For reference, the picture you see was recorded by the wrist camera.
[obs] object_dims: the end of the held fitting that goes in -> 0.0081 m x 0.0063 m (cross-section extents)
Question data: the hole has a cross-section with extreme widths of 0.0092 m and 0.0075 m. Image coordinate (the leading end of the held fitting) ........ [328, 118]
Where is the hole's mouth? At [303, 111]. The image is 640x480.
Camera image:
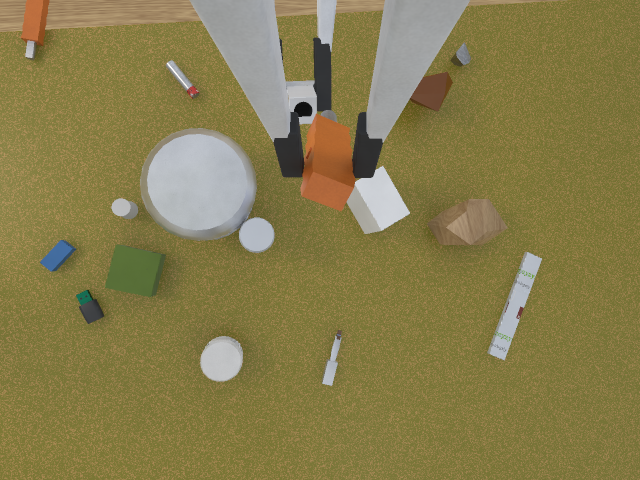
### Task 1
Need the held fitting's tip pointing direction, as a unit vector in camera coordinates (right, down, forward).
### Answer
[0.02, -0.59, 0.81]
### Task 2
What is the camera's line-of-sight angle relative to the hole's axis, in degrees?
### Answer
19.4 degrees
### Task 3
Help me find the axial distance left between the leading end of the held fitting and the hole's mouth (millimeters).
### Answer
11.3 mm
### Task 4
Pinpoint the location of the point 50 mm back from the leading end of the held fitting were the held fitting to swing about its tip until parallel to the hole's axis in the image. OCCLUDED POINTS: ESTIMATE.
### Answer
[346, 163]
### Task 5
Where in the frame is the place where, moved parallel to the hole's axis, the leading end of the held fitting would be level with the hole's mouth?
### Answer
[325, 110]
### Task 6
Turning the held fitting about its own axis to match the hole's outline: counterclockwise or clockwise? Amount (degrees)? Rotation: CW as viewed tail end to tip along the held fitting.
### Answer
counterclockwise, 23.5 degrees
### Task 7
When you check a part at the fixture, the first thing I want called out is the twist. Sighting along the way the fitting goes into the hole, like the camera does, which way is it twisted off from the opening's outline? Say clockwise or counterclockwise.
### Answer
clockwise
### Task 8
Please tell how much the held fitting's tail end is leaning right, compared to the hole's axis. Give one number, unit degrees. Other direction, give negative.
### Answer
-7.7
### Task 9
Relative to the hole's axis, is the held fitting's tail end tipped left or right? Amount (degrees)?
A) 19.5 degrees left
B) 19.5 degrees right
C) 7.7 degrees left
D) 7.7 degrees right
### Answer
C
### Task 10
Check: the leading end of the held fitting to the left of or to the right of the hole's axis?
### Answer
right
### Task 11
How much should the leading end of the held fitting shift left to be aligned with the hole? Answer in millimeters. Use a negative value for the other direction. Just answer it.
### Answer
10.4
